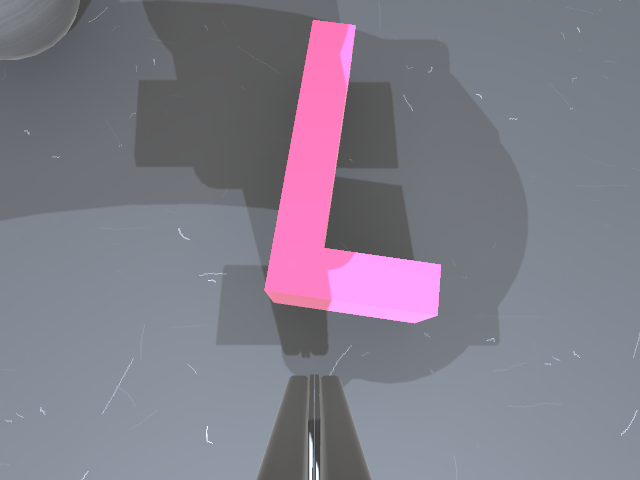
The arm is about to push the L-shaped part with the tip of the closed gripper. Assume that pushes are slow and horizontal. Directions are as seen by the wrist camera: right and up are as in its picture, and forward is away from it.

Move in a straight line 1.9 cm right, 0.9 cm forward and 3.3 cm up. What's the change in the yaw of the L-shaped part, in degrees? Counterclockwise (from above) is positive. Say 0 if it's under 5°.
11
